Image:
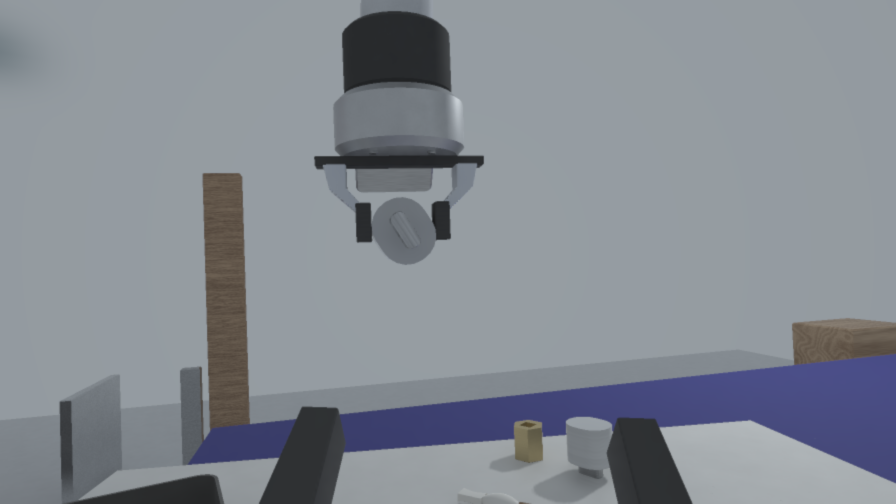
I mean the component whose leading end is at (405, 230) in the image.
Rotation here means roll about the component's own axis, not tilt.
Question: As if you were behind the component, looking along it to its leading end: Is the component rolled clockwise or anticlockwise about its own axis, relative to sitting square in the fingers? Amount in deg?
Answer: Clockwise, 31.0°
